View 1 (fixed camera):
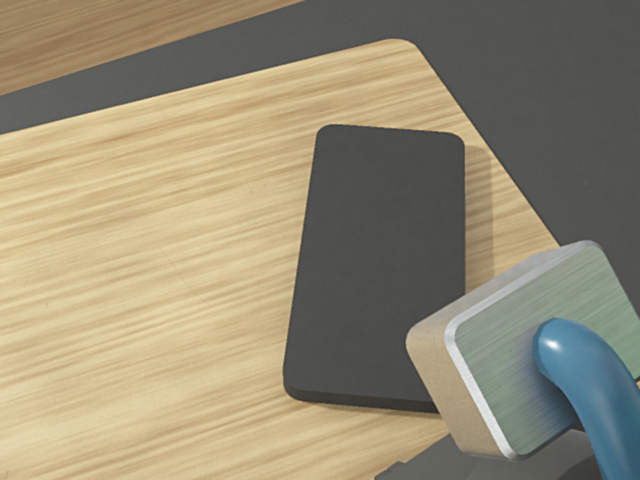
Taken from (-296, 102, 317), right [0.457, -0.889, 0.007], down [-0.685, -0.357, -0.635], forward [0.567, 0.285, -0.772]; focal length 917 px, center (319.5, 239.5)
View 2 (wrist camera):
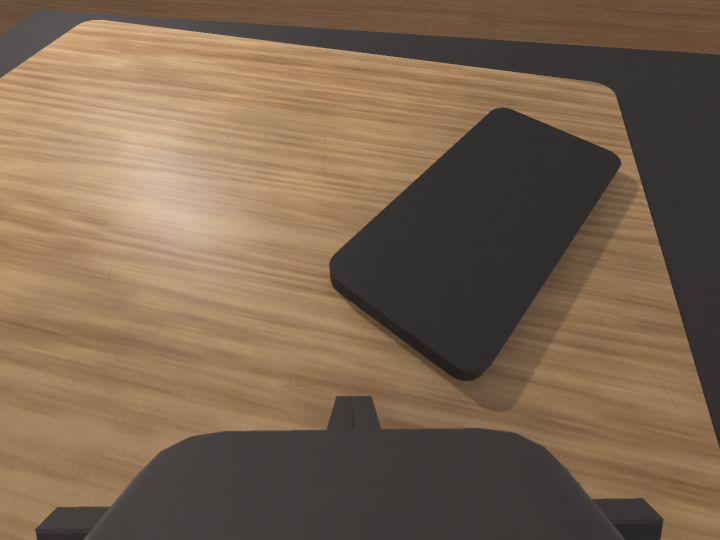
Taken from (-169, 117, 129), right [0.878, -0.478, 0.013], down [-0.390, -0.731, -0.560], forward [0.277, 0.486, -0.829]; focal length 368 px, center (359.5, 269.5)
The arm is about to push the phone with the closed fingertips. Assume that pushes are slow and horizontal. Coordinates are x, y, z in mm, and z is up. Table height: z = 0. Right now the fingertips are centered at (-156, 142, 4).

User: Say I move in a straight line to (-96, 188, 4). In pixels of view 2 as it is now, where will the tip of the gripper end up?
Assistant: (425, 245)

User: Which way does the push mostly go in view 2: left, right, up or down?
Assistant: up

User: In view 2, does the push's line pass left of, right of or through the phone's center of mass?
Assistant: Left of it

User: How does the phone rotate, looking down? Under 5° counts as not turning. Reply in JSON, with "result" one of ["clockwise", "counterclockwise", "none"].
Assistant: {"result": "clockwise"}

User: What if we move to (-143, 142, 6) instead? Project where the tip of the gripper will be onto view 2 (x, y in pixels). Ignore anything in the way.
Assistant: (388, 393)

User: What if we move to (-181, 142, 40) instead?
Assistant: (253, 433)
